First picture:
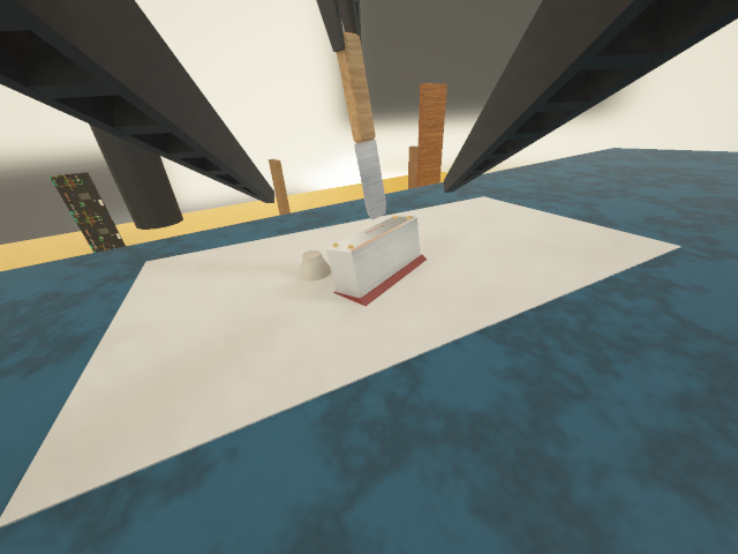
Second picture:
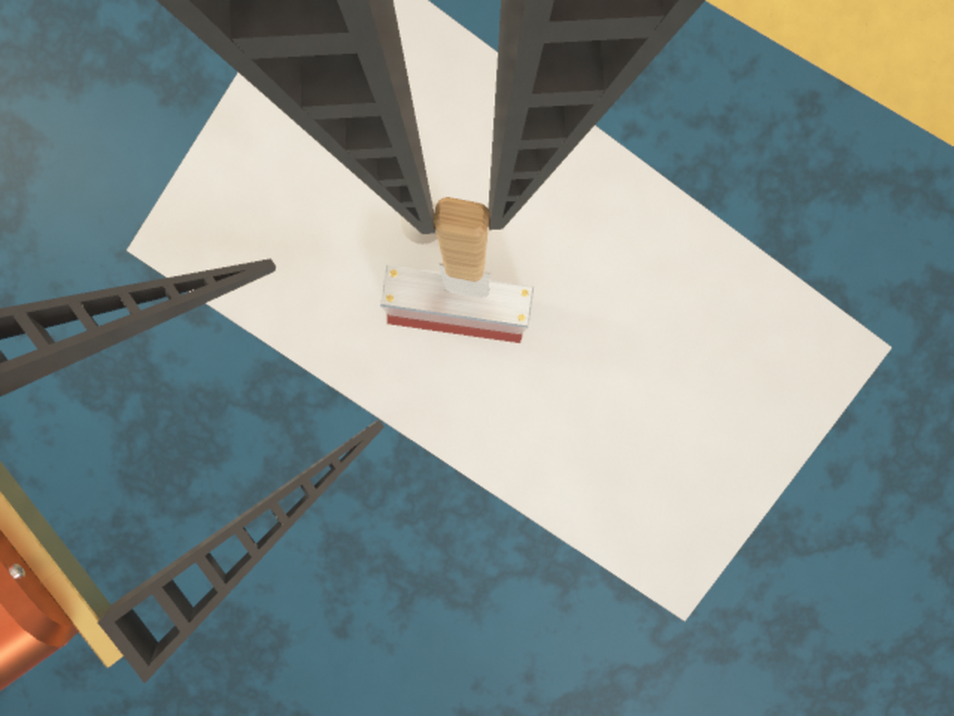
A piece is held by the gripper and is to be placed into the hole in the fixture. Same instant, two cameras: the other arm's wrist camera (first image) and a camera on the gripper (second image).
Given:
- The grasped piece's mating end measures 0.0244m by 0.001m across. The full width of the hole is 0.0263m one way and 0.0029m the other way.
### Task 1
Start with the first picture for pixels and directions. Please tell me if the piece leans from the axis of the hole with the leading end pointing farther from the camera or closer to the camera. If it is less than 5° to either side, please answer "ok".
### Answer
ok
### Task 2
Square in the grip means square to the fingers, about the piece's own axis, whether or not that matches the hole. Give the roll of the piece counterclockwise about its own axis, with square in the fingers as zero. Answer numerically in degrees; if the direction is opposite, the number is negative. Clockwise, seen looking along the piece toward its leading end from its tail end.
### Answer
-14
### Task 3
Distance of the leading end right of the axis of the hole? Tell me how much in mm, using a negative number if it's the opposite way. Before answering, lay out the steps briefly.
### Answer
Leading end at [378, 217], hole at [375, 228]
Gap along the axis ≈ 10.0 mm
Pushed straight in, it lands at [380, 228]
Its miss has a component of 5.1 px right
Scale that way ≈ 1.16 px/mm
Offset = 5.1 / 1.16 = 4.4 mm
Answer: 4.4
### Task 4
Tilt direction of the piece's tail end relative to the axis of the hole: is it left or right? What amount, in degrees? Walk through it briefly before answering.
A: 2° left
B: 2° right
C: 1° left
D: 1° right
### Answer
Leading end at [378, 217]
50 mm back along its center line: [367, 153]
If it were straight, that would be at [369, 152]
The difference has a component of 2.2 px left
At about 1.31 px/mm, that's 2.2 / 1.31 = 1.7 mm
Its tail end leans asin(1.7 / 50) = 2° that way, so its leading end points right
Answer: A
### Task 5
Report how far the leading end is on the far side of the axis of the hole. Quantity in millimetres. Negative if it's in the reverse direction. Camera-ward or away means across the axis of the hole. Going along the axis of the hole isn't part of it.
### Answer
-3.5
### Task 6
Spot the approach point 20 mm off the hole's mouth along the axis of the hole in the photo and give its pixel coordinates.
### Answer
[371, 205]
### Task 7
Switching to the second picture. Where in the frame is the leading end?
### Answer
[466, 295]
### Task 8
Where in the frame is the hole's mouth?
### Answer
[467, 289]
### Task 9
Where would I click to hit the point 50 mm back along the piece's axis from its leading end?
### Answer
[465, 273]
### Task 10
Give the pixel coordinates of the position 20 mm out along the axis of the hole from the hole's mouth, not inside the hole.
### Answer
[468, 282]
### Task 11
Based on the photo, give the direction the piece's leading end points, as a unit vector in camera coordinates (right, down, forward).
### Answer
[-0.01, 0.07, 1.00]
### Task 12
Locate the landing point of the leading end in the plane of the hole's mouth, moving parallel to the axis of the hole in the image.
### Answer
[466, 298]
